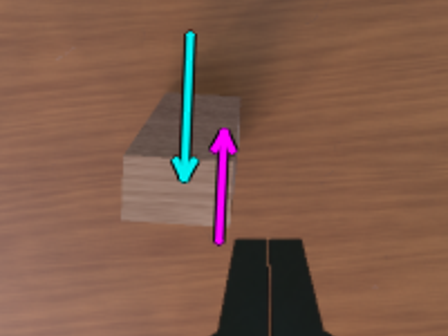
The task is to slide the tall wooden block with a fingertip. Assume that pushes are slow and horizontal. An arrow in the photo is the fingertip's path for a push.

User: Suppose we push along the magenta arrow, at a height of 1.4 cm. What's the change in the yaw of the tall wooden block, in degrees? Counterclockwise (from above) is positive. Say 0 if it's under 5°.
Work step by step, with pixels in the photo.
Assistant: The push goes from [218, 241] to [224, 132].
In the photo, it goes mostly up.
The center of mass is at [192, 147]. Projected to the push's height, it's at [200, 124].
The push's line passes right of the center of mass.
Pushing up, right of the center of mass, turns it counterclockwise.
Answer: 22
